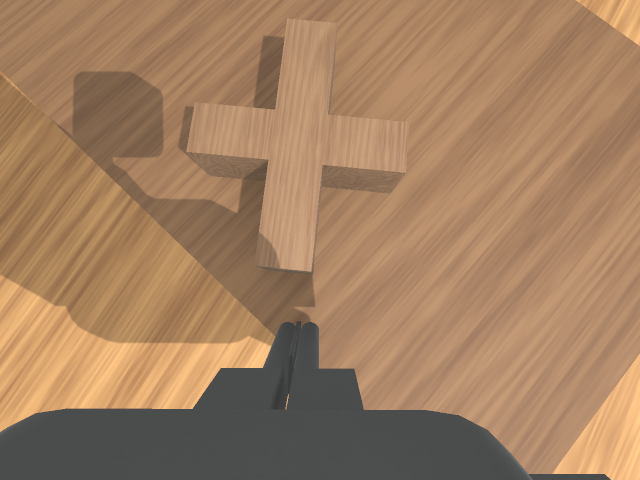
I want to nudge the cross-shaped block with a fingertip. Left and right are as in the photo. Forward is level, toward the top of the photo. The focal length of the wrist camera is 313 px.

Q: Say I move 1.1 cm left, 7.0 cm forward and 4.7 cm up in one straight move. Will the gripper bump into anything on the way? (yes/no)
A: yes

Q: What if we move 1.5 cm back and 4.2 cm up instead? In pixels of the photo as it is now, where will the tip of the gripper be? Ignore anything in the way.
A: [290, 405]
